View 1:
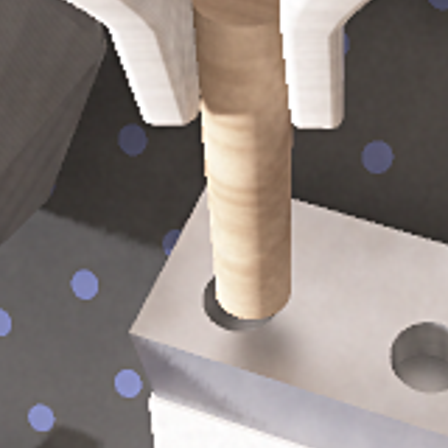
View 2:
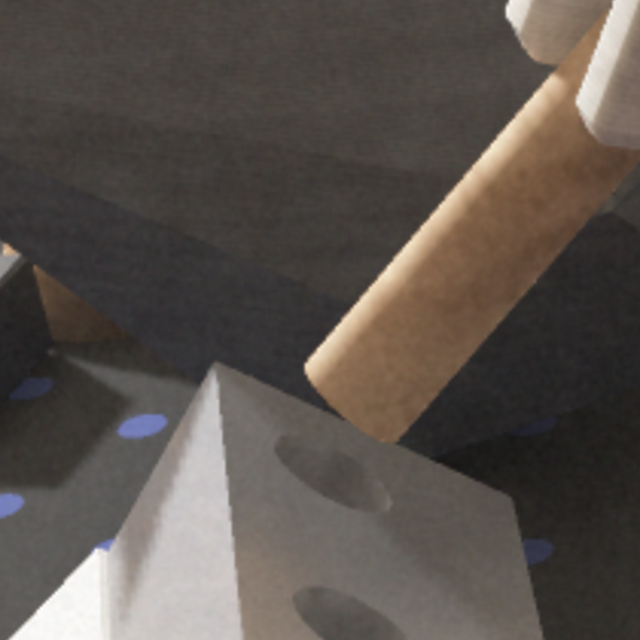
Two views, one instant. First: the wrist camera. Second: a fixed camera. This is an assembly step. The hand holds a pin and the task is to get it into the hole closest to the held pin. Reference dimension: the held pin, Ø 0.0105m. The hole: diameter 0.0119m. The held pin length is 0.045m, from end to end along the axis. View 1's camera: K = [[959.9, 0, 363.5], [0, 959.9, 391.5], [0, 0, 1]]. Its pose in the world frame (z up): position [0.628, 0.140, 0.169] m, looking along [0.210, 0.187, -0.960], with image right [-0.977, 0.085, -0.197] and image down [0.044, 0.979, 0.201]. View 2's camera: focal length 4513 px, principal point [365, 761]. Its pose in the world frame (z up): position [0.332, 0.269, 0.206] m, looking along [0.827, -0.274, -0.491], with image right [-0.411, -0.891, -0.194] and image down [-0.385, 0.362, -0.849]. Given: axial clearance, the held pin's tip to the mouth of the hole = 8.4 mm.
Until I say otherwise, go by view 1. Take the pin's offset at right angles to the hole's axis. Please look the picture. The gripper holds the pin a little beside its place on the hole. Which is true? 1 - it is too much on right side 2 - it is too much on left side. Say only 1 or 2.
1

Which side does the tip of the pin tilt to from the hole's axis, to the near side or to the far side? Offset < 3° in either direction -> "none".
Near side

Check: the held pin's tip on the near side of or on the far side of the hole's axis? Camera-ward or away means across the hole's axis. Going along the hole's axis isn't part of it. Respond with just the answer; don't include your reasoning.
Near side

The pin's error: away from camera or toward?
Toward the camera.

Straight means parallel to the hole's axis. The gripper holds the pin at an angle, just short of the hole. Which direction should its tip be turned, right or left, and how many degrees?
Right, 5 degrees

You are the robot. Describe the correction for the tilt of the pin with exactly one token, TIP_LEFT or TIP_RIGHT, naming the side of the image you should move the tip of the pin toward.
TIP_RIGHT
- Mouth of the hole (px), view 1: [241, 297]
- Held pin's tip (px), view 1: [253, 291]
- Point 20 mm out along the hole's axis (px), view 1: [227, 218]
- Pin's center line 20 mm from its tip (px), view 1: [249, 183]
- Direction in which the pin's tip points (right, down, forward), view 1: [-0.07, 0.59, 0.80]
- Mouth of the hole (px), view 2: [332, 473]
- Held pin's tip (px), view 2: [351, 402]
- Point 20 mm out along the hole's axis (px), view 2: [440, 288]
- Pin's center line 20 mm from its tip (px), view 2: [497, 232]
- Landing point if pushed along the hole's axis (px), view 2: [306, 479]
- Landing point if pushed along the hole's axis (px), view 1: [258, 321]

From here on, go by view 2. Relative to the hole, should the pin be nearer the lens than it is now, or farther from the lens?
Farther

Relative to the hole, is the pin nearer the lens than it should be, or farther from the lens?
Nearer
